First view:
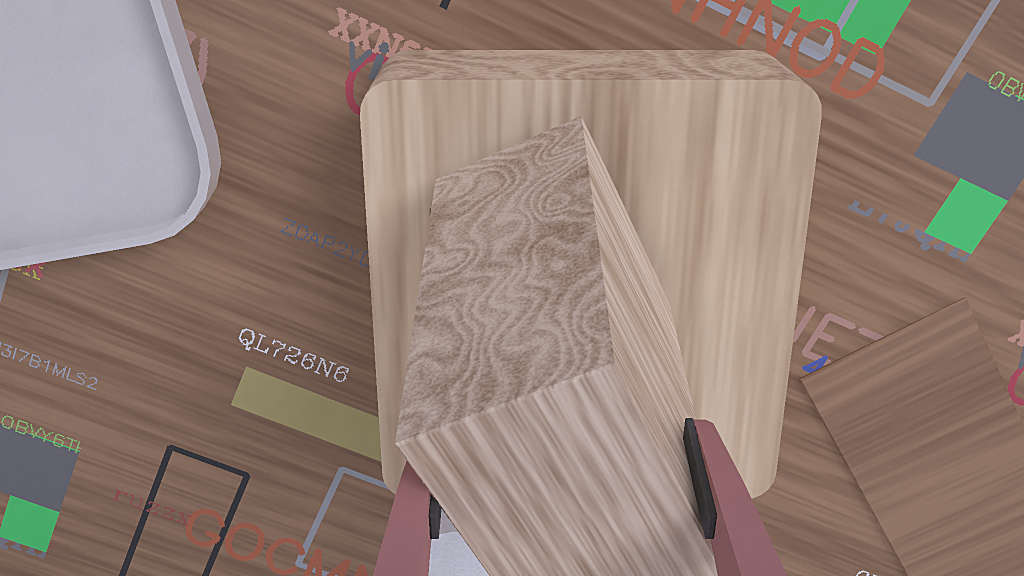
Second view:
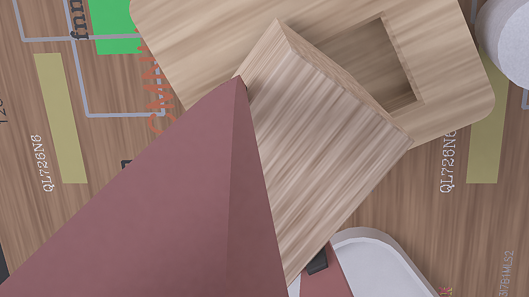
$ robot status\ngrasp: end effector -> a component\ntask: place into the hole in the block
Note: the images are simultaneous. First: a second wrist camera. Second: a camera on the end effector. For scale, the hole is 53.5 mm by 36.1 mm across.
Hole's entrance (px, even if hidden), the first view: (515, 319)
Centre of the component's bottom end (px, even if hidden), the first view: (556, 241)
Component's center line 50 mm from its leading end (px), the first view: (565, 376)
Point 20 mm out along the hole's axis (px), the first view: (515, 357)
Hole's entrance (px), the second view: (335, 91)
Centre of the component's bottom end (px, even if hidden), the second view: (271, 100)
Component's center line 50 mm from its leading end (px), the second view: (275, 138)
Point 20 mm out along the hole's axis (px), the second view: (335, 106)
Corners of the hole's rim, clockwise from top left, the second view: (254, 80), (380, 17), (418, 102), (295, 156)
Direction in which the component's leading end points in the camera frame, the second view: [-0.02, -0.32, 0.95]
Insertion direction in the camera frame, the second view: [0.12, -0.38, 0.92]
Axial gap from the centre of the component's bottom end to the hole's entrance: 7 mm
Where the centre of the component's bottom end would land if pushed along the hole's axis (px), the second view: (273, 95)
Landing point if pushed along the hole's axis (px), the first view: (555, 231)
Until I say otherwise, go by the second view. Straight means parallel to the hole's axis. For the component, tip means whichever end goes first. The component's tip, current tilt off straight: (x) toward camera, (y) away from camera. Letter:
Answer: y
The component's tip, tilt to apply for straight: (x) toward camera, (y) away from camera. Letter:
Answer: x
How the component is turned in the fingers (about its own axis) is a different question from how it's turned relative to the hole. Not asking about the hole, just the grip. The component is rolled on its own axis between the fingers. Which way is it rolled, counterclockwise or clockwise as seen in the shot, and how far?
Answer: Counterclockwise, 26°
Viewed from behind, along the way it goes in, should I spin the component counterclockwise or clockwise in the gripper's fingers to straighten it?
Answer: clockwise
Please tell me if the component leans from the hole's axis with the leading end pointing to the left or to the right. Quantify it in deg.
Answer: Left, 7°
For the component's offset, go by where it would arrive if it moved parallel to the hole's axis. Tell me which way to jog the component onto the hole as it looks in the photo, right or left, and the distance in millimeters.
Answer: Right, 24 millimeters
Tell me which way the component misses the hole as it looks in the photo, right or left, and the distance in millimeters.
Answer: Left, 24 millimeters
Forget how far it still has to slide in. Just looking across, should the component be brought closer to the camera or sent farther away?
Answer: closer
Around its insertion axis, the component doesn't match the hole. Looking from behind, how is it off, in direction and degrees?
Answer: Counter-clockwise by 26°
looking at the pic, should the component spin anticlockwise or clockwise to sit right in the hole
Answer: clockwise
